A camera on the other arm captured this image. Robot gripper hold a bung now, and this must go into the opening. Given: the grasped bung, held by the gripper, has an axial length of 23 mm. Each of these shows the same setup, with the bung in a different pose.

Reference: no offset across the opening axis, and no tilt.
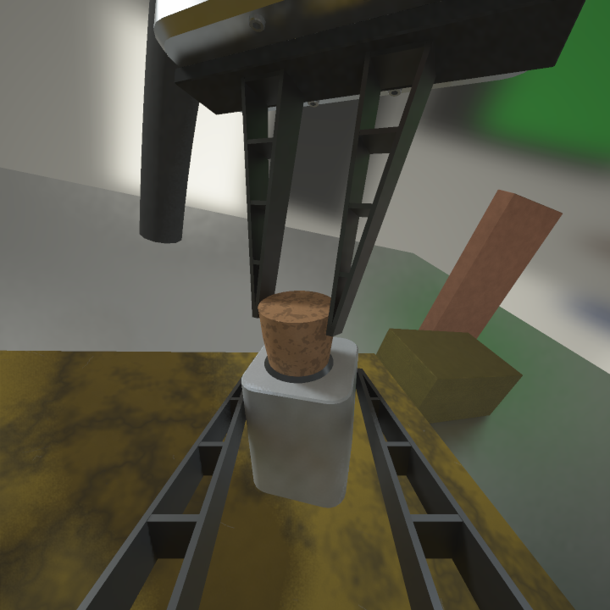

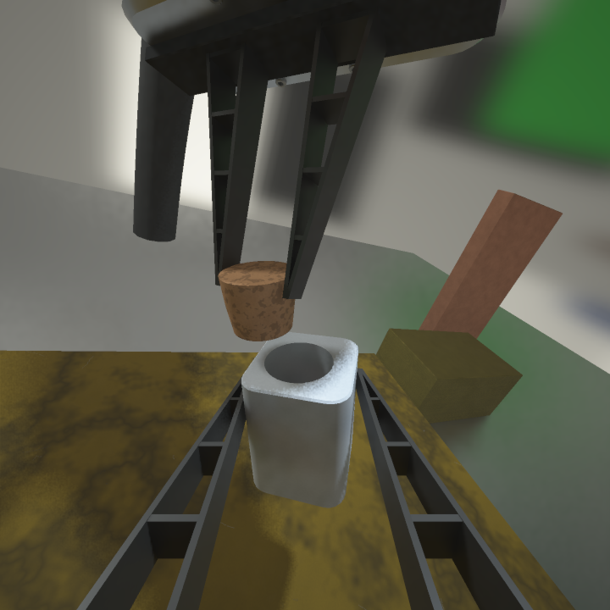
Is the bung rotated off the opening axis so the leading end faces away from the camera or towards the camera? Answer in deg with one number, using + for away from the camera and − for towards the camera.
1
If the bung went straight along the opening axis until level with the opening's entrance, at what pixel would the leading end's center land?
(265, 351)
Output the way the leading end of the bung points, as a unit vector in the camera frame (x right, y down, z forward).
[0.03, 0.91, 0.41]

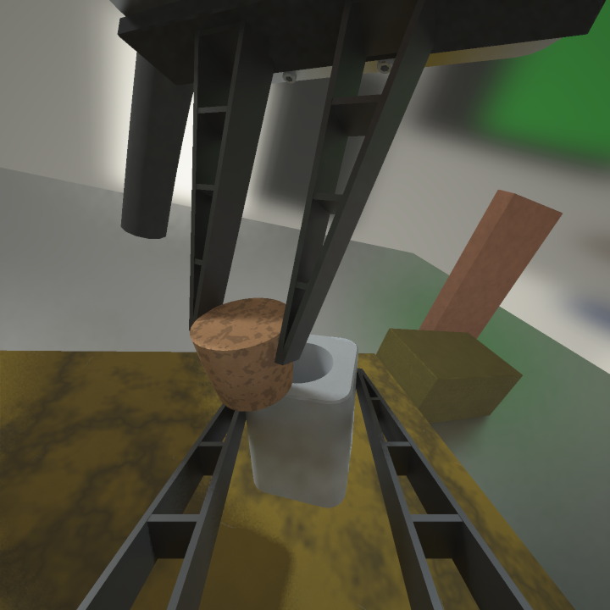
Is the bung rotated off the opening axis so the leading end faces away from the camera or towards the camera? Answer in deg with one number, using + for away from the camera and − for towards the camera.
3
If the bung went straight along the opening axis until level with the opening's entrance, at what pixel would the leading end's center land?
(257, 400)
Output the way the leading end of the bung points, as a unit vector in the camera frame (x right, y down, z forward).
[0.09, 0.89, 0.45]

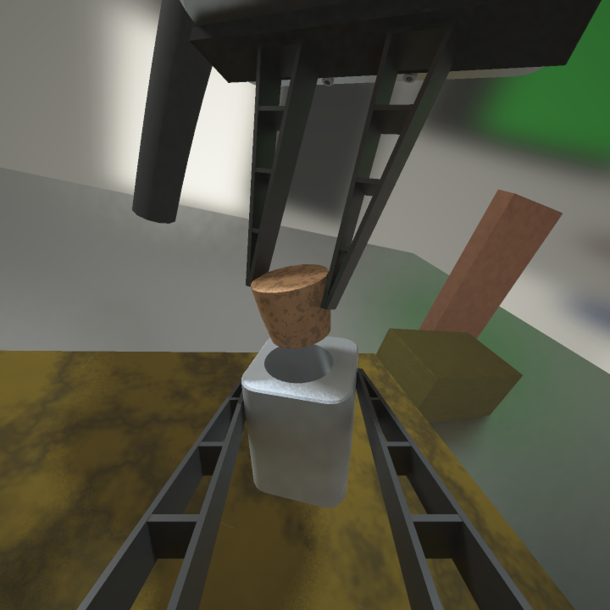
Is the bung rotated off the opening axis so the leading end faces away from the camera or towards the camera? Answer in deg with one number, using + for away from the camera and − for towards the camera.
0
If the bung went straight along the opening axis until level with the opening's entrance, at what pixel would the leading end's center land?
(301, 355)
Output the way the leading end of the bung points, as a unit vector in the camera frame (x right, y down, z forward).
[0.18, 0.90, 0.39]

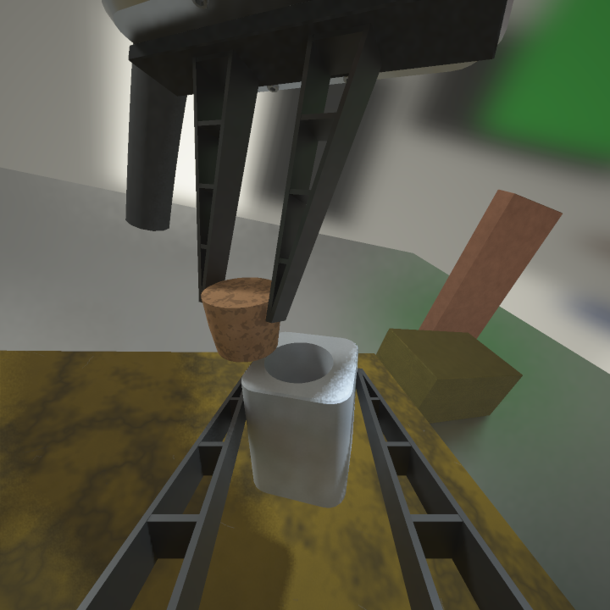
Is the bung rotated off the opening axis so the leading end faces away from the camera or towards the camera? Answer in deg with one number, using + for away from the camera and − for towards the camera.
1
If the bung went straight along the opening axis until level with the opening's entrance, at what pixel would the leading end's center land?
(249, 358)
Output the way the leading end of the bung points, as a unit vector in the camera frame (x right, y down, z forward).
[0.01, 0.91, 0.42]

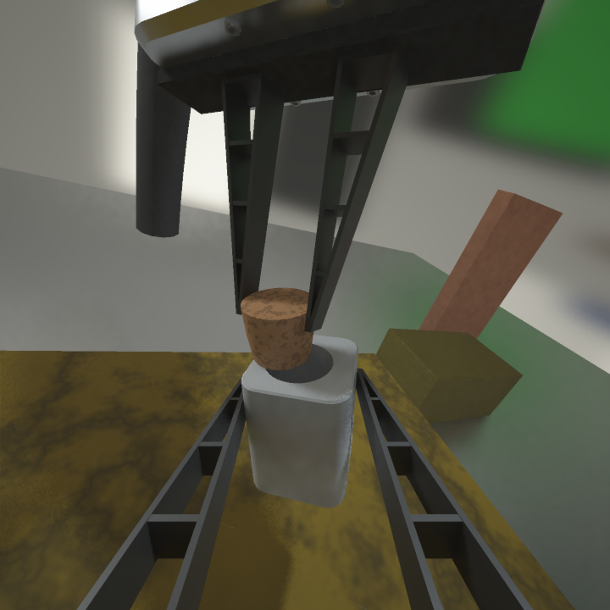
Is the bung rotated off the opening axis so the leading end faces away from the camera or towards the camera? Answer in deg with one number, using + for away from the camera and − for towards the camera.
2
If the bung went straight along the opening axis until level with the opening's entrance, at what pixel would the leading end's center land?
(282, 353)
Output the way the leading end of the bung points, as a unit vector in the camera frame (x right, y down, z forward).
[0.02, 0.91, 0.42]

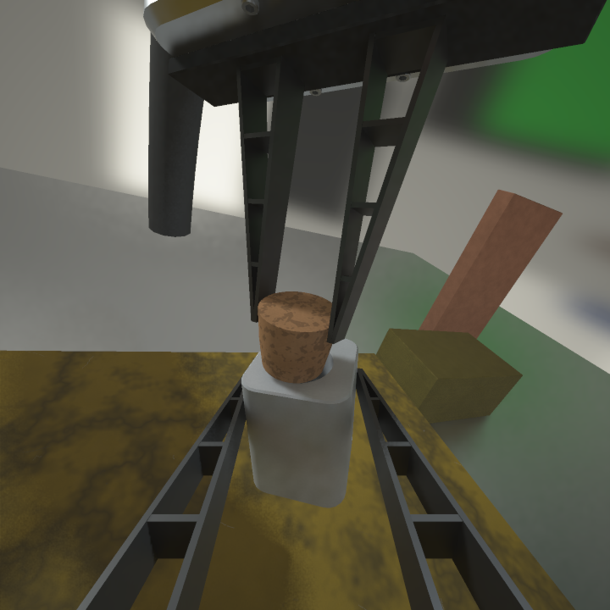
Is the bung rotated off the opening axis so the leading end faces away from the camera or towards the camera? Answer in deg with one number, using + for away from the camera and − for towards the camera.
4
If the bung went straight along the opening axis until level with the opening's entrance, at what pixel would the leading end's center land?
(293, 366)
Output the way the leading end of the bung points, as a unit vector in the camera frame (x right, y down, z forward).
[-0.11, 0.88, 0.45]
